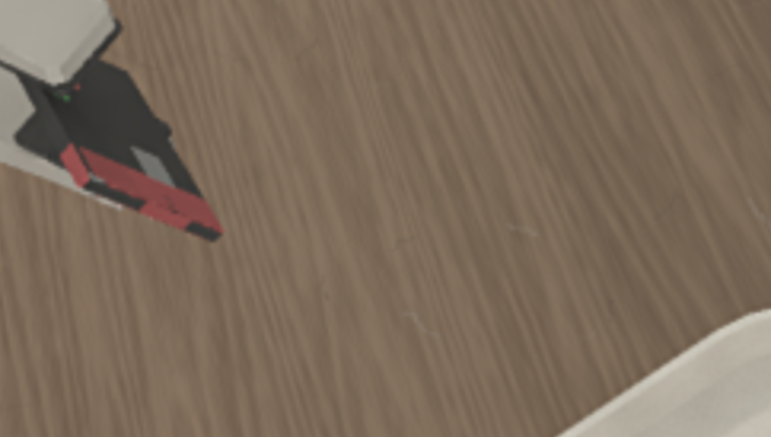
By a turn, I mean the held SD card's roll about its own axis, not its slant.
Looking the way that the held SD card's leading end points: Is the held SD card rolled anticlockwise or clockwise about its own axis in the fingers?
Clockwise
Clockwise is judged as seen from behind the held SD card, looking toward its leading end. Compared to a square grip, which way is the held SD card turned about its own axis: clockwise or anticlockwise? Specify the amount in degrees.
28° clockwise
